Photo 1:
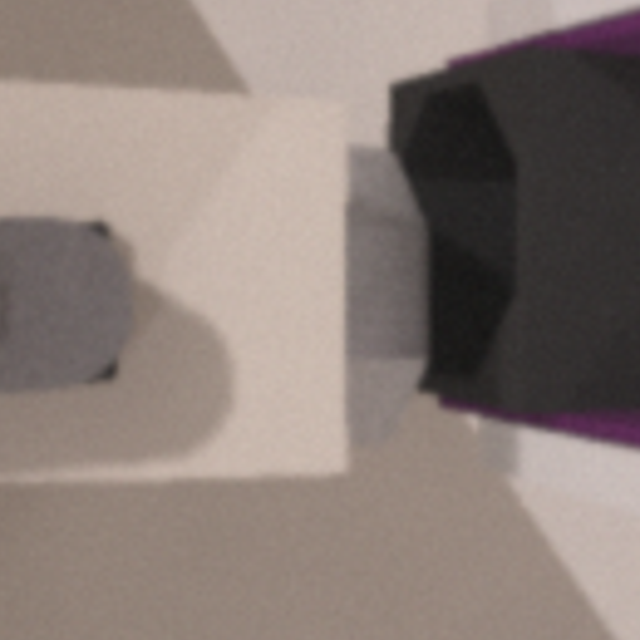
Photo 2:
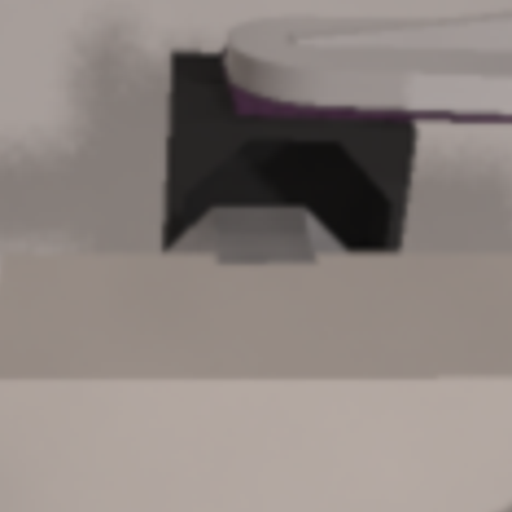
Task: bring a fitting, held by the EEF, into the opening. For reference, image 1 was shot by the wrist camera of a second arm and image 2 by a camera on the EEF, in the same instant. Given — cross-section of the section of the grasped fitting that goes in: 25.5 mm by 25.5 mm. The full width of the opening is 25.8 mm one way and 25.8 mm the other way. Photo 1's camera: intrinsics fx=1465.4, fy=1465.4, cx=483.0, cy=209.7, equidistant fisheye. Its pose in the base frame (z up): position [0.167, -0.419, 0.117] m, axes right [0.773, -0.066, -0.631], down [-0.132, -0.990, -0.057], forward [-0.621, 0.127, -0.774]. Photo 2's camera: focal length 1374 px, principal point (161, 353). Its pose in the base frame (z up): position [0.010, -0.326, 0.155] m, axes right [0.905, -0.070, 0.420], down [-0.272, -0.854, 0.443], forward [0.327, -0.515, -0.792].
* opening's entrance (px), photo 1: (449, 231)
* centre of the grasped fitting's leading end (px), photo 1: (373, 296)
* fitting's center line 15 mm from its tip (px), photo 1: (210, 294)
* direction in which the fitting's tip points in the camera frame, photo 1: [0.90, 0.03, 0.44]
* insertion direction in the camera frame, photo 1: [0.90, 0.03, 0.44]
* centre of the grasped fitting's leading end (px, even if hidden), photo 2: (254, 299)
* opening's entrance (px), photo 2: (285, 238)
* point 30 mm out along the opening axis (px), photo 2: (308, 356)
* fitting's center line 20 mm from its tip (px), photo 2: (265, 381)
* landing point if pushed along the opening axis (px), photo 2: (251, 279)
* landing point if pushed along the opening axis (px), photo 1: (430, 297)
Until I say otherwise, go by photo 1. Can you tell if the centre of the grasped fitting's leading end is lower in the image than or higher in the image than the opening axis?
lower
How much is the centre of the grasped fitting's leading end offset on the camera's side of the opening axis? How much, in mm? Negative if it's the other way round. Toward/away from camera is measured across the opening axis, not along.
-3.8
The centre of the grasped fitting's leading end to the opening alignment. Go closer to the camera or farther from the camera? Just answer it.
closer
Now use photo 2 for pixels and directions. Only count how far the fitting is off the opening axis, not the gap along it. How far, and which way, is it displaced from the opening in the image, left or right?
5.0 mm left
